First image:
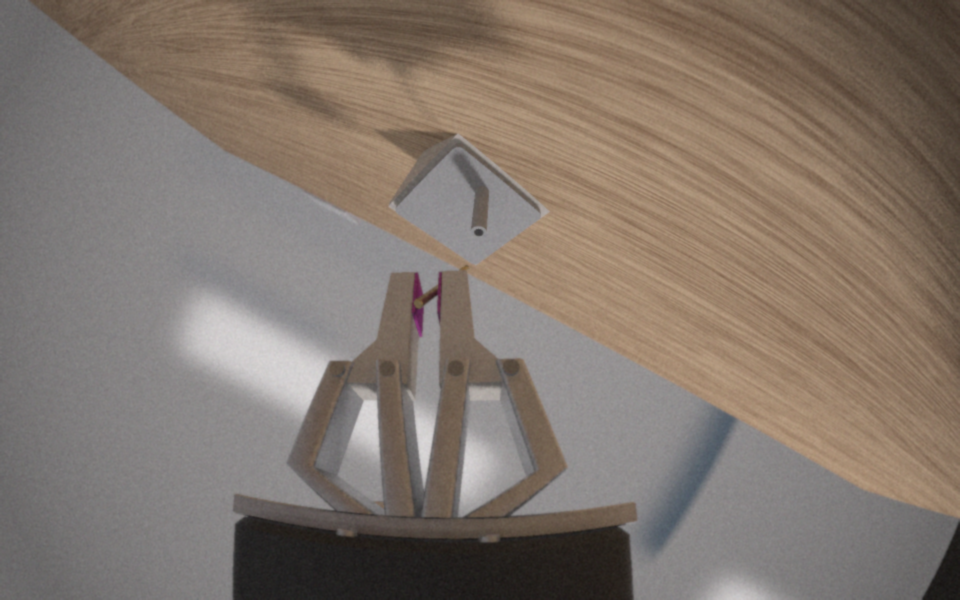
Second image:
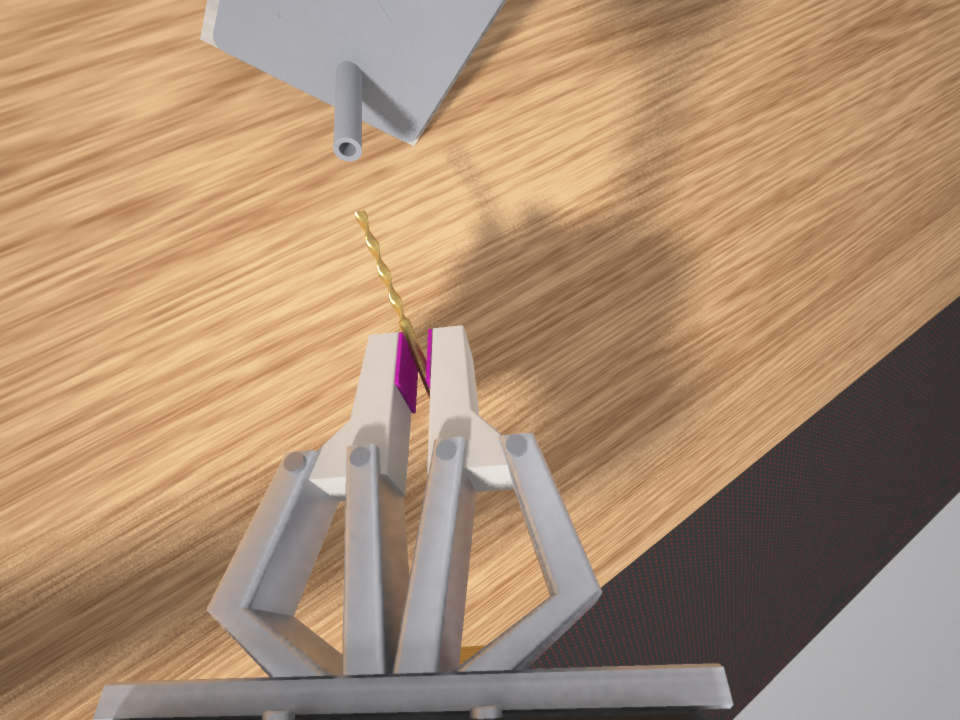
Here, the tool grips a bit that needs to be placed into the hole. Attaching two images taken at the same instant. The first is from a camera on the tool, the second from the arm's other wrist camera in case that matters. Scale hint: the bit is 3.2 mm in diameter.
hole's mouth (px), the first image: (478, 232)
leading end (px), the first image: (467, 267)
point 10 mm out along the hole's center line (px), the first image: (477, 246)
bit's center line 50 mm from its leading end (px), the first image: (424, 299)
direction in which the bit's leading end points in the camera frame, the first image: [0.25, -0.28, 0.93]
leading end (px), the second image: (359, 211)
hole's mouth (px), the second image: (347, 149)
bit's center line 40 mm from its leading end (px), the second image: (416, 352)
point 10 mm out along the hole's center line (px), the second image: (347, 174)
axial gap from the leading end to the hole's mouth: 25 mm
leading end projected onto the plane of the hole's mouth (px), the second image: (359, 148)
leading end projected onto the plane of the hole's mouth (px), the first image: (471, 231)
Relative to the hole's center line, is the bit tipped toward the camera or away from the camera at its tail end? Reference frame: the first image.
toward
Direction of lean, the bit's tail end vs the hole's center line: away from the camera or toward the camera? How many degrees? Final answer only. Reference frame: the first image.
toward, 32°
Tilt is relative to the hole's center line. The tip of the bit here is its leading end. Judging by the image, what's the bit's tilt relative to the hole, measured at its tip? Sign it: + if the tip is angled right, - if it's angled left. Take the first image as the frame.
14°
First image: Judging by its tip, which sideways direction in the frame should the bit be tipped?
Left
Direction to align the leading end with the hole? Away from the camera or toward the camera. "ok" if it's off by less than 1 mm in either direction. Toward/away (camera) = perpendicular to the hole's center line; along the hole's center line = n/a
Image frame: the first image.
ok
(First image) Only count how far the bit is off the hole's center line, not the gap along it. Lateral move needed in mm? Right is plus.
3 mm
